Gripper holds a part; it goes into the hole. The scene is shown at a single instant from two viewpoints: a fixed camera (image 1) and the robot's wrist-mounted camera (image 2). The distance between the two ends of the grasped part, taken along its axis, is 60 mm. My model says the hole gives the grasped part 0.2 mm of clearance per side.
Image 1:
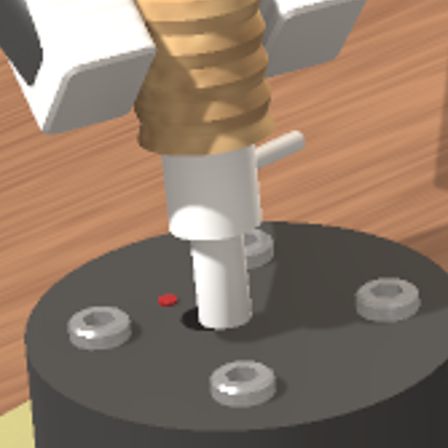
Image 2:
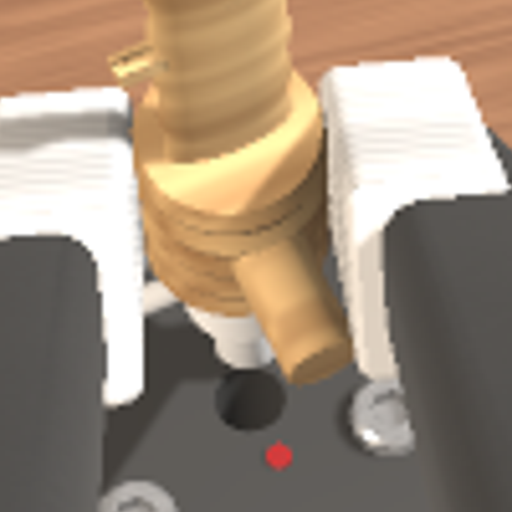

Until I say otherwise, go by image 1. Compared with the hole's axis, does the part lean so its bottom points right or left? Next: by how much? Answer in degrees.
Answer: right, 1.9°

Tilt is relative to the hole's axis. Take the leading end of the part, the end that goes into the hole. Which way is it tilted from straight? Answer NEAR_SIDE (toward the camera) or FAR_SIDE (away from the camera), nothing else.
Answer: NEAR_SIDE

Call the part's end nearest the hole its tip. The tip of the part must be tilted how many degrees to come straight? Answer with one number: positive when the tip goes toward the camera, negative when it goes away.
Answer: -6.5°

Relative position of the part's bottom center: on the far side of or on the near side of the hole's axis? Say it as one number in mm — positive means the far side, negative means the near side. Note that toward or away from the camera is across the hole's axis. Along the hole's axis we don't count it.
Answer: -4.0

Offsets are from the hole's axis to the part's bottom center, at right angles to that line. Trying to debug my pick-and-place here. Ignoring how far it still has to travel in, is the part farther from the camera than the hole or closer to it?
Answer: Closer
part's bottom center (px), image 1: (225, 319)
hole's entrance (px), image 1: (208, 317)
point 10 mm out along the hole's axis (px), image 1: (202, 231)
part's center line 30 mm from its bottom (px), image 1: (196, 39)
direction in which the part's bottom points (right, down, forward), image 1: [0.15, 0.91, 0.38]
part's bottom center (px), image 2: (247, 339)
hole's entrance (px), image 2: (249, 398)
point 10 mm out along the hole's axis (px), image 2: (246, 335)
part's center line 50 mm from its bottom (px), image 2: (219, 23)
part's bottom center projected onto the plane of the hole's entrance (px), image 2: (247, 350)
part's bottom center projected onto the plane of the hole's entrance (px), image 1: (226, 334)
